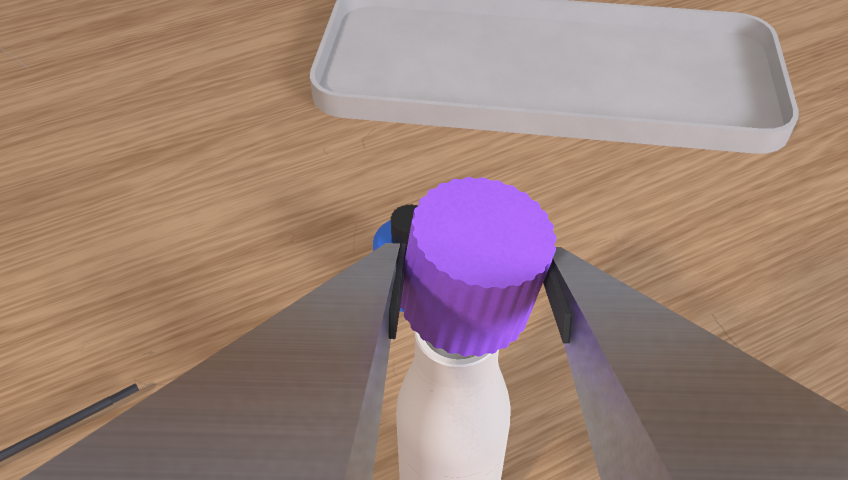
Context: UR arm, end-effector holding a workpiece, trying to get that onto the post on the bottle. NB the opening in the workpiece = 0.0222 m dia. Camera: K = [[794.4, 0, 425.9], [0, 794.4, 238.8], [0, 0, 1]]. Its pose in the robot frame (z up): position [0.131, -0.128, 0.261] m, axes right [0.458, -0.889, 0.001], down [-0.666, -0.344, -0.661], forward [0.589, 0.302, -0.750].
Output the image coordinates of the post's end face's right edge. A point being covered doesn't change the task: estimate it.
(499, 331)
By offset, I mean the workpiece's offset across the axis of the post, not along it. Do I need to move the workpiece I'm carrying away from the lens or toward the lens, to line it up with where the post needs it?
I need to move it away from the lens.
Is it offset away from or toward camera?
Toward
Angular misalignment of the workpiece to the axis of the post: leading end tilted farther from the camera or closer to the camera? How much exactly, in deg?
0°
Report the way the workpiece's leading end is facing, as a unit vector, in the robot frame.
[-0.04, 0.12, -0.99]
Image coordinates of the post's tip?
(457, 329)
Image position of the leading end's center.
(464, 300)
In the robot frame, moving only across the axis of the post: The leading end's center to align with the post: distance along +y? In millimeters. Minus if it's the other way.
6.4
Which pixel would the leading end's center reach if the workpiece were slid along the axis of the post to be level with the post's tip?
(459, 379)
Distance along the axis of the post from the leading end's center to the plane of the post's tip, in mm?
29.8 mm
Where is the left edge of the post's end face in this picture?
(416, 326)
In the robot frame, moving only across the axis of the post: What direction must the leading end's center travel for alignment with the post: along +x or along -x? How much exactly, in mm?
+x, 12.3 mm
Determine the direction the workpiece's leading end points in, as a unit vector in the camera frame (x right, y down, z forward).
[-0.13, 0.64, 0.75]
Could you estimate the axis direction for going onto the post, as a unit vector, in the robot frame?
[0.00, 0.00, -1.00]
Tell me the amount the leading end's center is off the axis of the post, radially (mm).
13.8 mm
